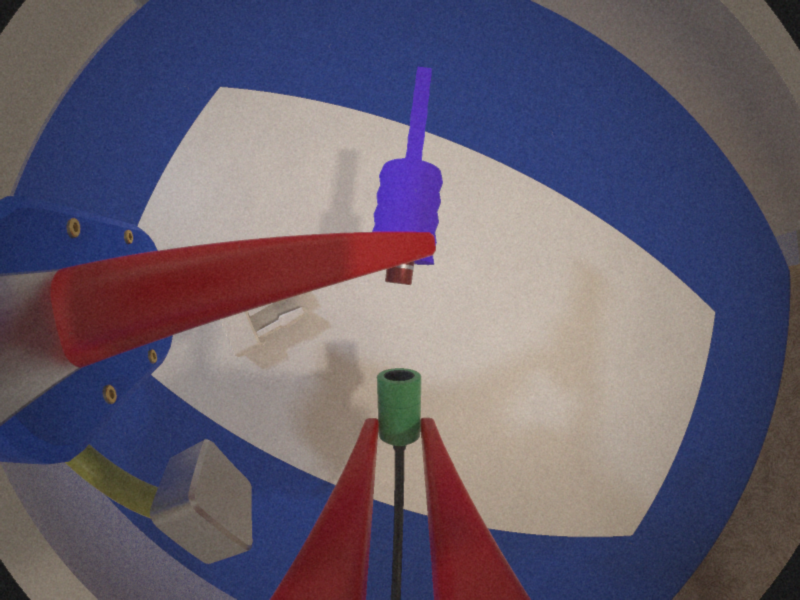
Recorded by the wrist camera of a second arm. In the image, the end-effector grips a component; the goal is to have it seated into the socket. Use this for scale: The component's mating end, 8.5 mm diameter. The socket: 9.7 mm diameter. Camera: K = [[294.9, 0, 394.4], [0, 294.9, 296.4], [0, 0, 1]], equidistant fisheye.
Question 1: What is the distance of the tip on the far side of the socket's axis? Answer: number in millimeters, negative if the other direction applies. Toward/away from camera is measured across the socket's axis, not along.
-0.1

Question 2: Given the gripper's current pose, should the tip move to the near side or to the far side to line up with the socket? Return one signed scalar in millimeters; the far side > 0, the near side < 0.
0.1

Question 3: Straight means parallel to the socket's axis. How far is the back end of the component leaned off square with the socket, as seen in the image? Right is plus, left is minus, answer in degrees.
7.6°

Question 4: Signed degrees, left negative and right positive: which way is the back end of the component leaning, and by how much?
+7.6°

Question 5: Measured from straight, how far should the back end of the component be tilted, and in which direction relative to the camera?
4.3°, toward the camera

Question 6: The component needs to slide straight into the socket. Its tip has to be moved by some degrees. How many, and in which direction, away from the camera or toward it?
4.3 degrees, away from the camera.

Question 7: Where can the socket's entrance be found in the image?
(399, 375)

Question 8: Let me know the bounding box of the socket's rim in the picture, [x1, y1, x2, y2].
[384, 370, 413, 380]

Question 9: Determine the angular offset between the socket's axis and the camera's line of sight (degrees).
68.6

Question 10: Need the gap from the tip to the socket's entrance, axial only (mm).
30.4

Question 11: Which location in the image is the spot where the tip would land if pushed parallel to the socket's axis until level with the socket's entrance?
(398, 375)
